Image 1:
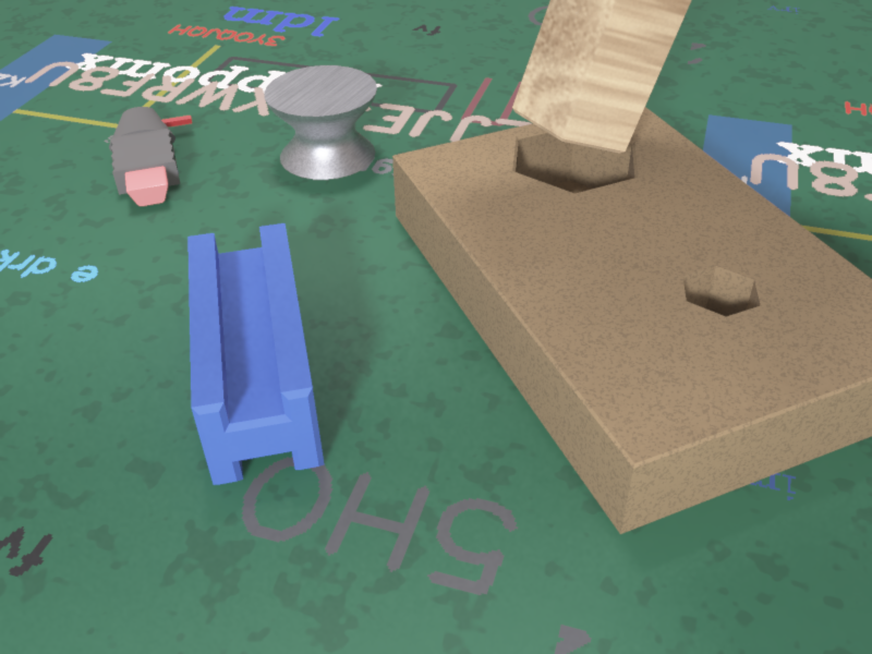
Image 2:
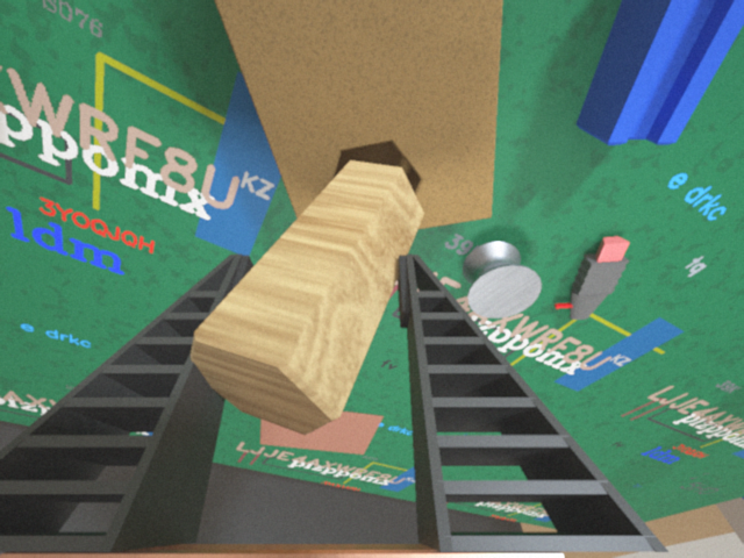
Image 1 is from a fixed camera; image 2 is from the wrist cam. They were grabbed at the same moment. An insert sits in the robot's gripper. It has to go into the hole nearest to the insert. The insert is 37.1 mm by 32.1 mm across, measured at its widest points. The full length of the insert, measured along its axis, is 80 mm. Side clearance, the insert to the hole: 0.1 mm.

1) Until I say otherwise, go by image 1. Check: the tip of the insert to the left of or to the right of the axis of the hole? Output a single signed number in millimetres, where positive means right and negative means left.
-2
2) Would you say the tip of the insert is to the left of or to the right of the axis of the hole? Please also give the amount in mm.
left, 2 mm
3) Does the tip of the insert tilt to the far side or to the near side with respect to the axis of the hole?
near side
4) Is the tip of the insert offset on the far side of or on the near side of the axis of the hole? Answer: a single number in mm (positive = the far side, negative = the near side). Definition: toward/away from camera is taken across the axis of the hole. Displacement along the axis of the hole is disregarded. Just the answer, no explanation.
2
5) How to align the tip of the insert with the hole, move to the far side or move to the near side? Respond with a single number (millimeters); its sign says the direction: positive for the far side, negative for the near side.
-2
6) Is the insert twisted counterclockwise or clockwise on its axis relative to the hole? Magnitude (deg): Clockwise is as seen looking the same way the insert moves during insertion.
clockwise, 11 degrees
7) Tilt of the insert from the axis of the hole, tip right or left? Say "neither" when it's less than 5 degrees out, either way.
left
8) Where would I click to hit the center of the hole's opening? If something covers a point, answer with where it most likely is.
(575, 155)
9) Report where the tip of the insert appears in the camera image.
(571, 124)
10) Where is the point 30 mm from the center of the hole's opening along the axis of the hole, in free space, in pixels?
(585, 53)
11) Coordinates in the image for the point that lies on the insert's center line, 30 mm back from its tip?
(614, 16)
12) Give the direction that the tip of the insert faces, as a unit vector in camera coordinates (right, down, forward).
[-0.29, 0.80, 0.52]
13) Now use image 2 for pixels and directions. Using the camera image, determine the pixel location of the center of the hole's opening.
(374, 188)
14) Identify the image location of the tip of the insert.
(376, 203)
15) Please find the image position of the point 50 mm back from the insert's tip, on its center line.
(319, 295)
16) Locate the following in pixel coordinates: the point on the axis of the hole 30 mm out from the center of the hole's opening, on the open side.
(374, 228)
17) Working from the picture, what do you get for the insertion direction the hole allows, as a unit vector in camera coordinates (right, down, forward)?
[0.00, -0.64, 0.77]
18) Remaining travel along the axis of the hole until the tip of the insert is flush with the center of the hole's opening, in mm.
9 mm
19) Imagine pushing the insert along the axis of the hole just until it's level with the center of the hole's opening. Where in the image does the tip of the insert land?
(376, 193)
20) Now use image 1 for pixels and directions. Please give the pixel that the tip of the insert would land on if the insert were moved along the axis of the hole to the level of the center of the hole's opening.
(569, 152)
